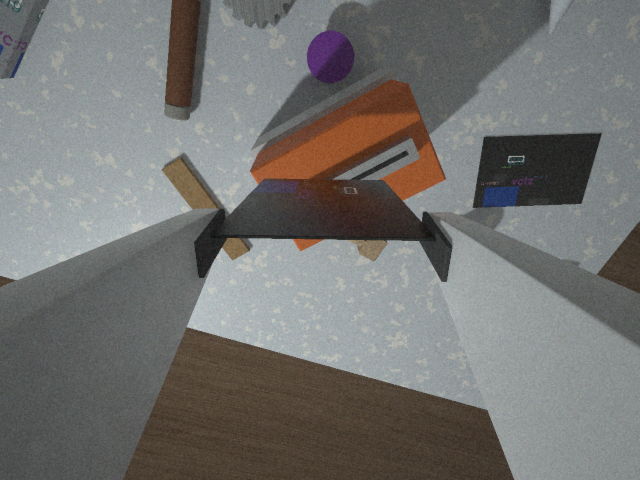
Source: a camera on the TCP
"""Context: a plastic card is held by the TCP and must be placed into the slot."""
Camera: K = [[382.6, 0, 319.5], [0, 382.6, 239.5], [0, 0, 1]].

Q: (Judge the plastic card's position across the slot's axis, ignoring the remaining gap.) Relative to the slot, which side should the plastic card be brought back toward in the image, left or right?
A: Right
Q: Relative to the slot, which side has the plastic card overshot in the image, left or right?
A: Left
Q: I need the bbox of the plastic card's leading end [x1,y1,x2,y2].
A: [267, 178, 380, 181]
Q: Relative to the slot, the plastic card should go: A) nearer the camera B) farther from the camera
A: B
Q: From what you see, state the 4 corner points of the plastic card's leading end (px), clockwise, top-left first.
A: x=267, y=178, x=380, y=180, x=380, y=181, x=267, y=180
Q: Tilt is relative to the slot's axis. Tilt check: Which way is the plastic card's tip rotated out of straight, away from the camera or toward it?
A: The tip is rotated 8° away from the camera.
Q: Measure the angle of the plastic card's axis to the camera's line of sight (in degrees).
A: 9°
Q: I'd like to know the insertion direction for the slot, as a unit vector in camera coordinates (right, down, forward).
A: [-0.04, -0.43, 0.90]
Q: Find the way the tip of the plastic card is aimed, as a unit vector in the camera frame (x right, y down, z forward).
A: [0.01, -0.31, 0.95]
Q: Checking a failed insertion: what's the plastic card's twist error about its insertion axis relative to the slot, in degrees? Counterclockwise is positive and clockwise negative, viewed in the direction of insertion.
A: -29°
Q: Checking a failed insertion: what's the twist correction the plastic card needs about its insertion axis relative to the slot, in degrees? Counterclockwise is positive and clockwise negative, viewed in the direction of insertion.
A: 29°
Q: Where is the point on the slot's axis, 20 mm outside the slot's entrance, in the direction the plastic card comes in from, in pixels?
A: x=361, y=192
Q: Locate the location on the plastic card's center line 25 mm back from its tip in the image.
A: x=323, y=190
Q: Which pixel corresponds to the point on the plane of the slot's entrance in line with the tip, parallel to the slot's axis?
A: x=322, y=171
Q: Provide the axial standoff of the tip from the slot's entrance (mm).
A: 15.4 mm
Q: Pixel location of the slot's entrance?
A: x=356, y=179
